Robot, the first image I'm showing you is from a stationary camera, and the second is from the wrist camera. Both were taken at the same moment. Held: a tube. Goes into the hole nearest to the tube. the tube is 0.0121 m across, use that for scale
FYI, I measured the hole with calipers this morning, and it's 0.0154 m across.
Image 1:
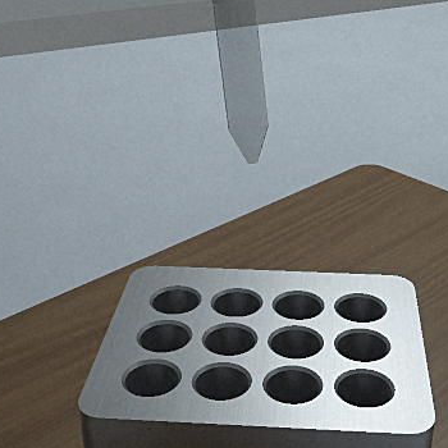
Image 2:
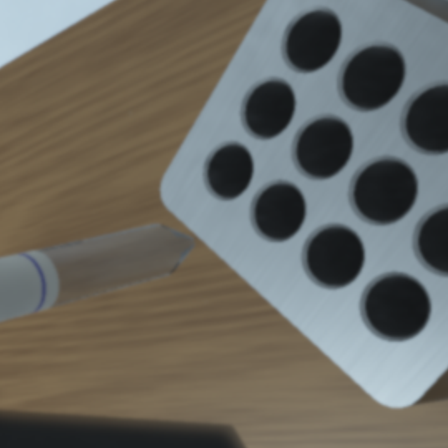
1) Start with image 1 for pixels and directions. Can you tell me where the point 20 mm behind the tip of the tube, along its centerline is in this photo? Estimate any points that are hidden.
[244, 97]
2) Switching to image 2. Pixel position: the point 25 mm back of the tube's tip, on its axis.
[115, 261]
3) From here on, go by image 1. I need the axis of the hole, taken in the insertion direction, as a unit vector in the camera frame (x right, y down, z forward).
[0.00, 0.89, 0.45]
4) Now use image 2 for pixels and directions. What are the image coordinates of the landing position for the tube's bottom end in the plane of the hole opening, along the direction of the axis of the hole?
[315, 245]
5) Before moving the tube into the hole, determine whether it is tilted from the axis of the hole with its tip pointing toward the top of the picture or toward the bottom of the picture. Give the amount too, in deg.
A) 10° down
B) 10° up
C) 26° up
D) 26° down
B
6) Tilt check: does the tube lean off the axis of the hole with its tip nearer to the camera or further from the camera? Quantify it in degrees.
1° further
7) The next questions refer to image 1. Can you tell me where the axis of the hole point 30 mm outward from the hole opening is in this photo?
[235, 221]
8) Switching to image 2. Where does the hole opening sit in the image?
[332, 256]
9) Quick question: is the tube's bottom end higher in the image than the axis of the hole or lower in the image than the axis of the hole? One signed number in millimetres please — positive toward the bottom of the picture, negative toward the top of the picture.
-2.8
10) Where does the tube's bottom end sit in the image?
[189, 242]
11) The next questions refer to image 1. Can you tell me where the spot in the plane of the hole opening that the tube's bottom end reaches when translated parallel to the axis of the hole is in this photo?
[253, 302]
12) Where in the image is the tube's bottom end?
[252, 162]
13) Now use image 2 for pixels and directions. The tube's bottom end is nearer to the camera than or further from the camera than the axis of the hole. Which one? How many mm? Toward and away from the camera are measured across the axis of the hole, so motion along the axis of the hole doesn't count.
4.7 mm further
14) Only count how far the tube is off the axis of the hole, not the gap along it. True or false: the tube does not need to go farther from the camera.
True
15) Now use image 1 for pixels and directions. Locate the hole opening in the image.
[236, 302]
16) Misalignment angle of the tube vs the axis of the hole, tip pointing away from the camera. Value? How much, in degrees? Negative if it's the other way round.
-8
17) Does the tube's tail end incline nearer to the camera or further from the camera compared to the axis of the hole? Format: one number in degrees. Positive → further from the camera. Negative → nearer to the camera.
+8
